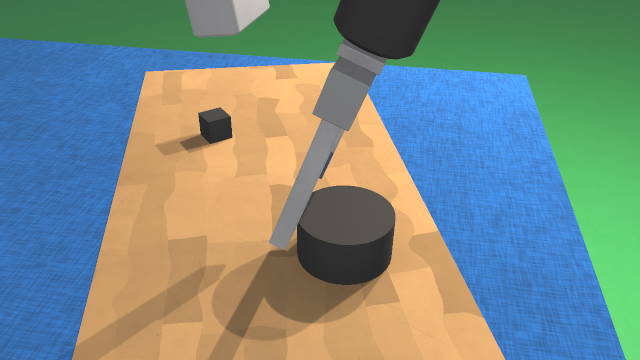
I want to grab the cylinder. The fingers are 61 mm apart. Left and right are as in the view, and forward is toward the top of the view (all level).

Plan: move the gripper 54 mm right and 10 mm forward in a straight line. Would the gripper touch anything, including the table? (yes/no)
no
